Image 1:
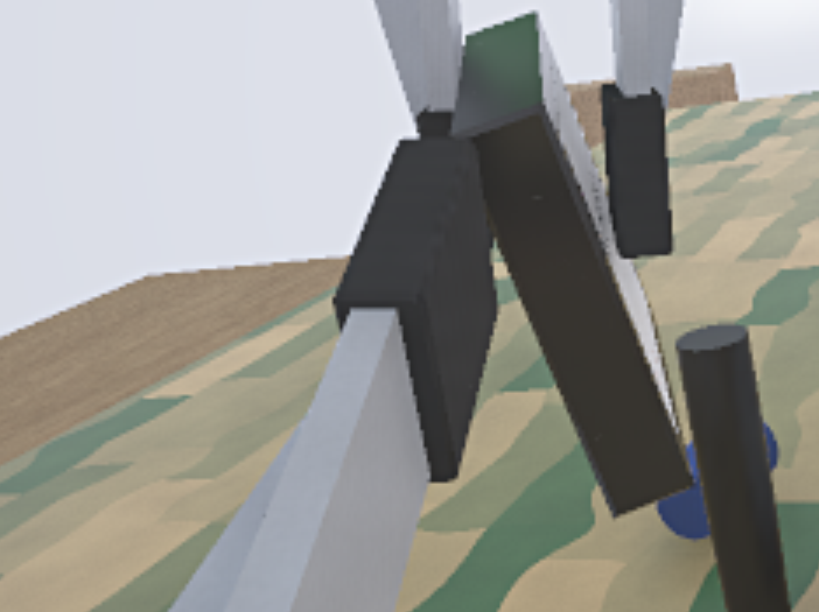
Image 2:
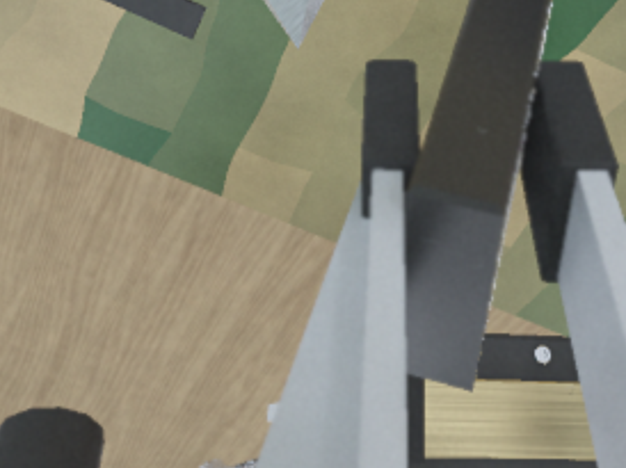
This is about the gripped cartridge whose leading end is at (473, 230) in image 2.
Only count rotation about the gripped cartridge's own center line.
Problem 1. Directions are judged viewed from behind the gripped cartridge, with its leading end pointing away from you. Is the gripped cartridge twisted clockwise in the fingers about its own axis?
Yes

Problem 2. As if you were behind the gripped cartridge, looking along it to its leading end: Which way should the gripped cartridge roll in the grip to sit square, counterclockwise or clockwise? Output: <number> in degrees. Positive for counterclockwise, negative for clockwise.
16

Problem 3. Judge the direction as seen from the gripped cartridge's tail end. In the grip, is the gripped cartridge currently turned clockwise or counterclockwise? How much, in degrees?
Clockwise, 16°

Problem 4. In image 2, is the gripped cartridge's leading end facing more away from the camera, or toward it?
Away

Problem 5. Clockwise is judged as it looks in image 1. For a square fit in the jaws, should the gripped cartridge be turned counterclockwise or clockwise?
Clockwise
